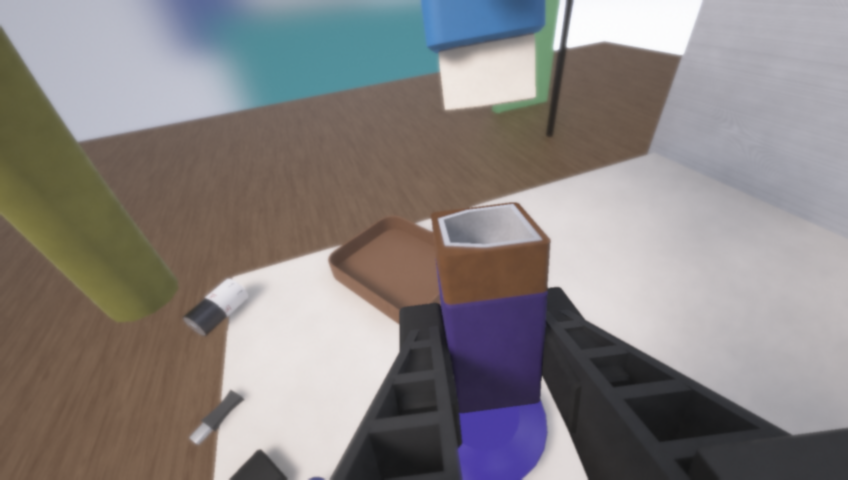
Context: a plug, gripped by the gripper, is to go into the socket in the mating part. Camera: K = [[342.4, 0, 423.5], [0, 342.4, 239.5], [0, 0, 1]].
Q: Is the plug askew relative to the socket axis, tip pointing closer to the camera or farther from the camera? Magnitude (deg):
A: 1 deg closer

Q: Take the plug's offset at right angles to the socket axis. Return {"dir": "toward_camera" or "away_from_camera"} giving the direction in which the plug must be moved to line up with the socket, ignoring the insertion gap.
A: {"dir": "toward_camera"}

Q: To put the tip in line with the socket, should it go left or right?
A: left

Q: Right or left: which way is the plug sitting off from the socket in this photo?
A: right

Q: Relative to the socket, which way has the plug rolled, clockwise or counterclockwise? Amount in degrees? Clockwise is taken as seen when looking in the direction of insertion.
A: 8 deg clockwise

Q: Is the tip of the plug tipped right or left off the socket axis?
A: right

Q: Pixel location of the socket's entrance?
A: (483, 225)

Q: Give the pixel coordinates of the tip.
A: (485, 101)

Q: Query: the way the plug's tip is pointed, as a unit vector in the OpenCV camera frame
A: [0.15, 0.88, 0.44]

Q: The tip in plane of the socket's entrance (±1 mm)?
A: no

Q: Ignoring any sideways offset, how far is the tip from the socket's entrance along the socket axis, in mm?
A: 20.5 mm

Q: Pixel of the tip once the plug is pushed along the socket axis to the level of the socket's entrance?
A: (488, 212)

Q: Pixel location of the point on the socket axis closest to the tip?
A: (479, 106)
